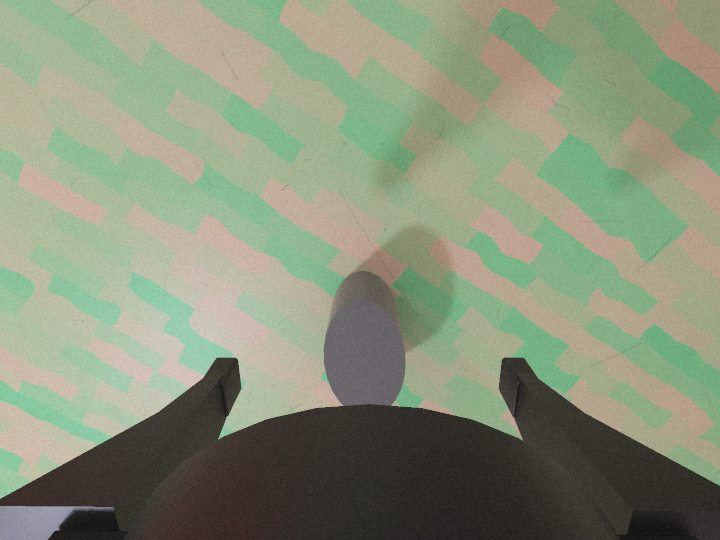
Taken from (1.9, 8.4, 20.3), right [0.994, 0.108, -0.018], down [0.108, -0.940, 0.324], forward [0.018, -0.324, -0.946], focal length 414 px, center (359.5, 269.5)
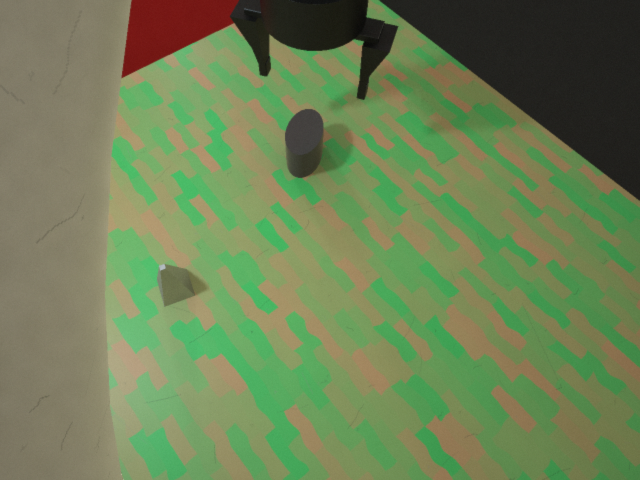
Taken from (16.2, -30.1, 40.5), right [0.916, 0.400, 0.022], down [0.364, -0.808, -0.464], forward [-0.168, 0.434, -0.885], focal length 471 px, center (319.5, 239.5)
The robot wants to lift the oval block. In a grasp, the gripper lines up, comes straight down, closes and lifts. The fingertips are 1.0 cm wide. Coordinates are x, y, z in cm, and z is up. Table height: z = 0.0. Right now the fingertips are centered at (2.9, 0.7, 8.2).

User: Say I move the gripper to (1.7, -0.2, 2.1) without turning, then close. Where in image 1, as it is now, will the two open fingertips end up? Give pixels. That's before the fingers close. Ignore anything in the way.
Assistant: (252, 316) and (432, 316)

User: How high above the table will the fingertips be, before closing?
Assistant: 2.1 cm

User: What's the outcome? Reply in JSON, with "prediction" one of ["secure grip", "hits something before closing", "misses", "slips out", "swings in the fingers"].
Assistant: {"prediction": "secure grip"}

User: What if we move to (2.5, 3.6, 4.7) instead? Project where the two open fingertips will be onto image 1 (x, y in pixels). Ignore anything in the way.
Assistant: (258, 259) and (480, 258)

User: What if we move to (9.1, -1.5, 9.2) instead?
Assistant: (416, 464) and (679, 465)

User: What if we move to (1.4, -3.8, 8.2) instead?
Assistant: (199, 472) and (433, 473)

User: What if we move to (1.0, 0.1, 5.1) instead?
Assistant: (217, 339) and (428, 339)
